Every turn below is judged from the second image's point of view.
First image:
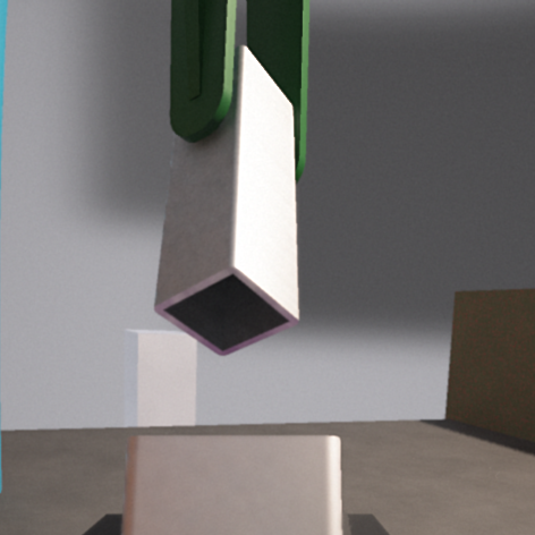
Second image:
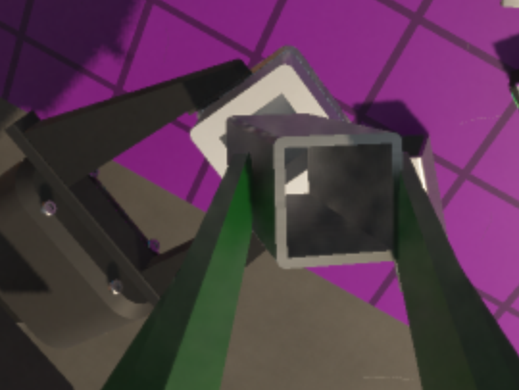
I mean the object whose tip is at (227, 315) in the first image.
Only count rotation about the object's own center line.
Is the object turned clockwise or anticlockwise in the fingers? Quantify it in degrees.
Anticlockwise, 1 deg
